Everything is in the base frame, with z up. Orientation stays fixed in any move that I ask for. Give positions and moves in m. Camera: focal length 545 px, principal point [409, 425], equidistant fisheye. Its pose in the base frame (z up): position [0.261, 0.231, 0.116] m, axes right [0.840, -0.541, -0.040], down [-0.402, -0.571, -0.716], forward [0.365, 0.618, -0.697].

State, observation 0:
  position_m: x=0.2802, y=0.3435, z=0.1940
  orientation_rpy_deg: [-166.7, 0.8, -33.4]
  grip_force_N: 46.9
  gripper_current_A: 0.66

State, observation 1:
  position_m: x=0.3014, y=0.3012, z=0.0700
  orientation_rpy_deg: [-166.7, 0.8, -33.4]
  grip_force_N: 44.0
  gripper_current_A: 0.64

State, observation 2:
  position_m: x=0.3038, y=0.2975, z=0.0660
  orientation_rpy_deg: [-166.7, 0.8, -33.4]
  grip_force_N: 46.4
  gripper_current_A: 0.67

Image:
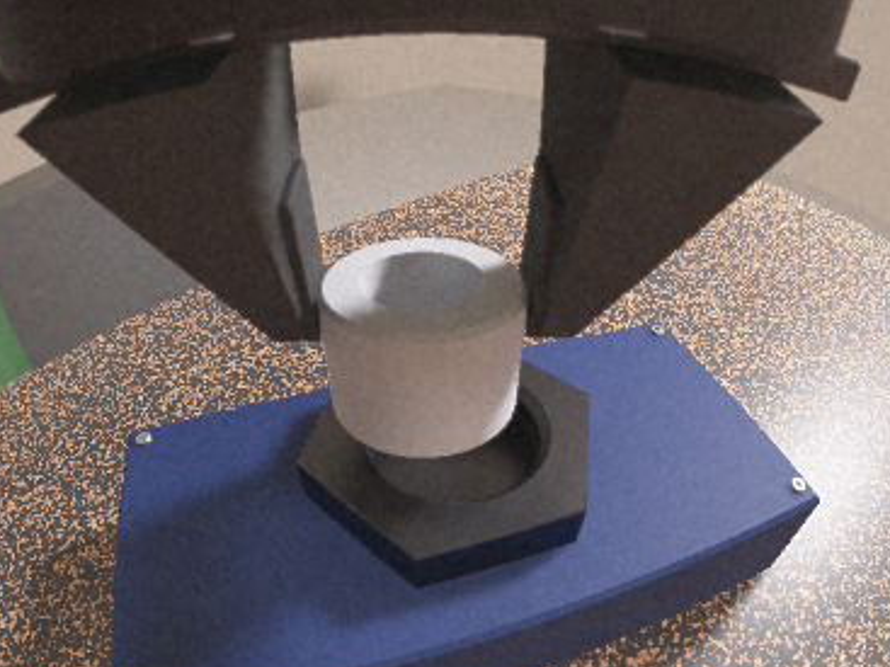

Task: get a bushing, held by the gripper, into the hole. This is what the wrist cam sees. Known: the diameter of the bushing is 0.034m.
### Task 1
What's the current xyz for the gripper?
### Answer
x=0.3038, y=0.2975, z=0.0660
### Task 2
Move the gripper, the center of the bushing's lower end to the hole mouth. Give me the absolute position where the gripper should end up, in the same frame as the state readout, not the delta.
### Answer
x=0.3089, y=0.2952, z=0.0560
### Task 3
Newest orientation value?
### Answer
[-166.7, 0.8, -33.4]
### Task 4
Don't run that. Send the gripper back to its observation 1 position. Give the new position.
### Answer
x=0.3014, y=0.3012, z=0.0700
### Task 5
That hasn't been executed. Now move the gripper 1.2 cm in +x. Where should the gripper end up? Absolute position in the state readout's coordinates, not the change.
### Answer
x=0.3158, y=0.2975, z=0.0660
